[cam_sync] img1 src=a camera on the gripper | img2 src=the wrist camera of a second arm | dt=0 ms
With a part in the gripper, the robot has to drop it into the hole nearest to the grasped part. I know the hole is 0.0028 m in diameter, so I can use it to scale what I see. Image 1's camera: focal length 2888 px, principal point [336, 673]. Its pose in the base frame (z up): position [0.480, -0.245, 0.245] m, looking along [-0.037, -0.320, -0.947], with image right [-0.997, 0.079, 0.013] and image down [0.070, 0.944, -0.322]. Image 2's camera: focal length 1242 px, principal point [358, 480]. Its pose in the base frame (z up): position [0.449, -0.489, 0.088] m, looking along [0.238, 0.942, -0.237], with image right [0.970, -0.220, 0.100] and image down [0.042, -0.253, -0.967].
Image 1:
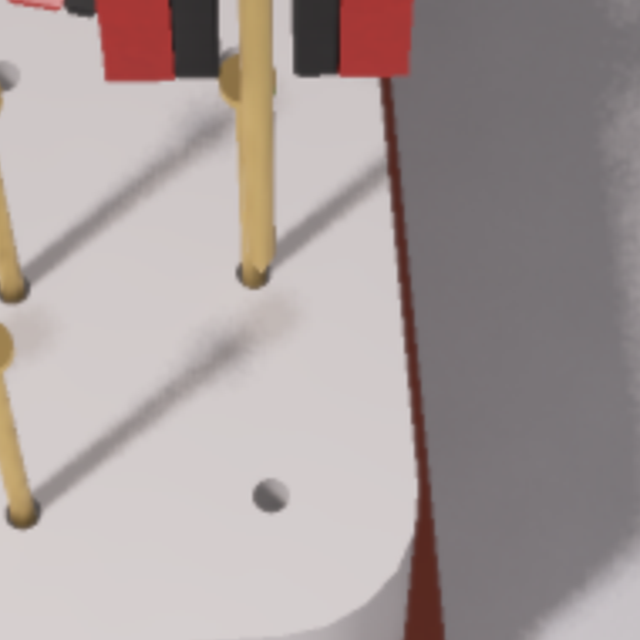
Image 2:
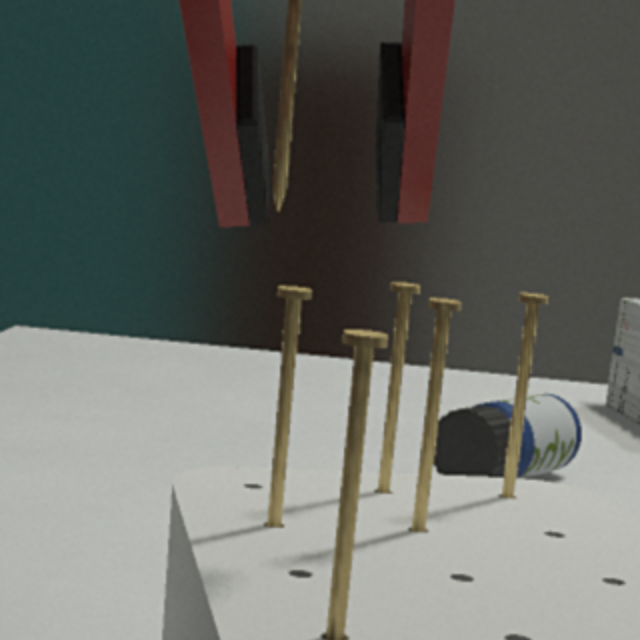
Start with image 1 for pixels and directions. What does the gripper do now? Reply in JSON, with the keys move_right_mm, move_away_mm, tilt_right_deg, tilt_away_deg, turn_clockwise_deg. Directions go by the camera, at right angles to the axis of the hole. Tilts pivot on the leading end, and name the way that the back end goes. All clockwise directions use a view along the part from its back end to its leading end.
{"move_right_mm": 0.3, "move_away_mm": 0.0, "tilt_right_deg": 0, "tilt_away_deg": 0, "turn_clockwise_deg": 0}
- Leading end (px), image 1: [261, 270]
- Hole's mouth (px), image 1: [270, 495]
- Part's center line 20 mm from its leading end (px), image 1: [257, 107]
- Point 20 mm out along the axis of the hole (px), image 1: [268, 383]
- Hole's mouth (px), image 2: [253, 486]
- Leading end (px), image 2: [277, 211]
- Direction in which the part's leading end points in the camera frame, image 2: [-0.10, 0.97, 0.24]
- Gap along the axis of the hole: 36.9 mm
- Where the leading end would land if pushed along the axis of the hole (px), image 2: [254, 486]
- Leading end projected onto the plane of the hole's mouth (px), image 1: [267, 495]
